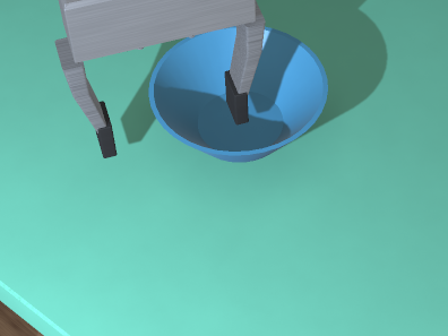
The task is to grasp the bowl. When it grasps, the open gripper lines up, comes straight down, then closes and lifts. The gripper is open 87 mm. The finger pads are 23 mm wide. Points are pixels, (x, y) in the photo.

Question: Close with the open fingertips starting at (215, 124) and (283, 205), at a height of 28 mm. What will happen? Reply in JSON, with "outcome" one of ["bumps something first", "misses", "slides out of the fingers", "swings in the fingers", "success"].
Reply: {"outcome": "swings in the fingers"}
